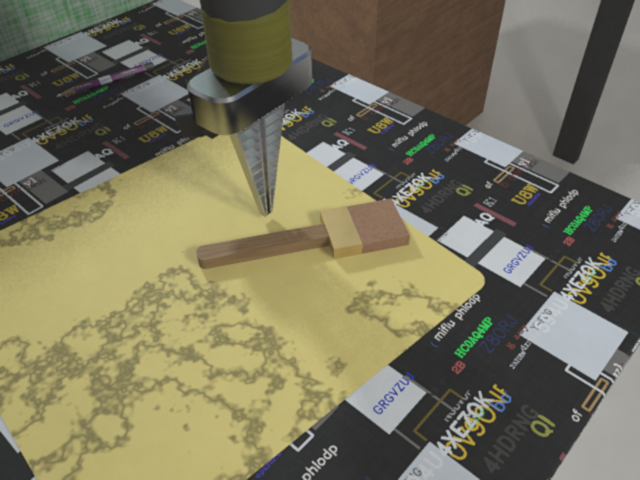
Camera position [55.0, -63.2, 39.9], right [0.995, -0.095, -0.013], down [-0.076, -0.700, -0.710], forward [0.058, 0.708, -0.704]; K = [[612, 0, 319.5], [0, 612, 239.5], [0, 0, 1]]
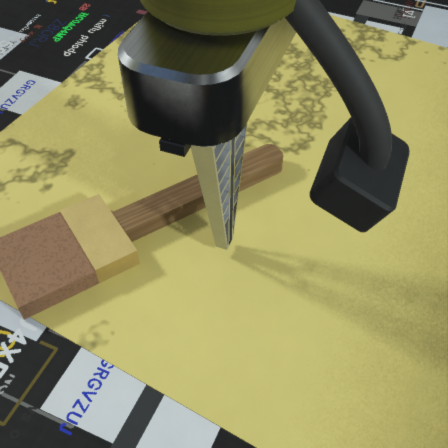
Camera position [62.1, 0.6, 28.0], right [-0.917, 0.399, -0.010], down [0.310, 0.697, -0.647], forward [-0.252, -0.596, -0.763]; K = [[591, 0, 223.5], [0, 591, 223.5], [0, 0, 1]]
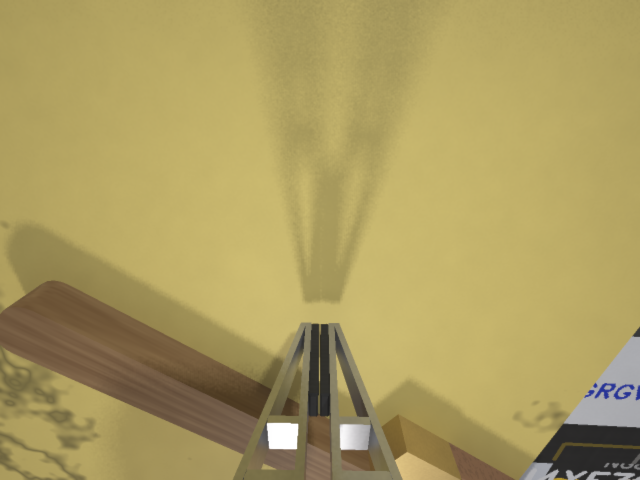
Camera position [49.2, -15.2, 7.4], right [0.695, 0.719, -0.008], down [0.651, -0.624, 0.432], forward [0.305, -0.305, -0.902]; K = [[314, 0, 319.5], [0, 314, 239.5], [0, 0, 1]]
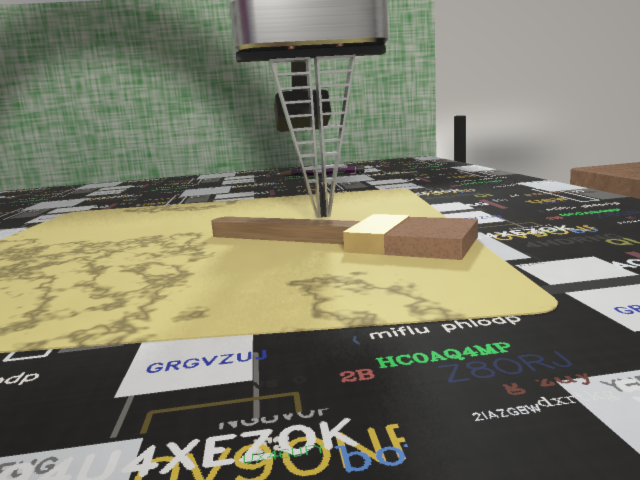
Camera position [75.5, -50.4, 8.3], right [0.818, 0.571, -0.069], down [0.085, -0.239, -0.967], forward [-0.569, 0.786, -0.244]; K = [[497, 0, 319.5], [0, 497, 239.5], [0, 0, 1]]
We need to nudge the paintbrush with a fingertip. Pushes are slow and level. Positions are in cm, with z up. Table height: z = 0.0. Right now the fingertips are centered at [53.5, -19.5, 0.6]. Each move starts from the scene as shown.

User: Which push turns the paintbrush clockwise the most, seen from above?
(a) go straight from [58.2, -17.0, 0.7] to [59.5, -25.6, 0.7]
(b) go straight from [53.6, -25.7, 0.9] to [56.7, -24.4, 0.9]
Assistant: (a)
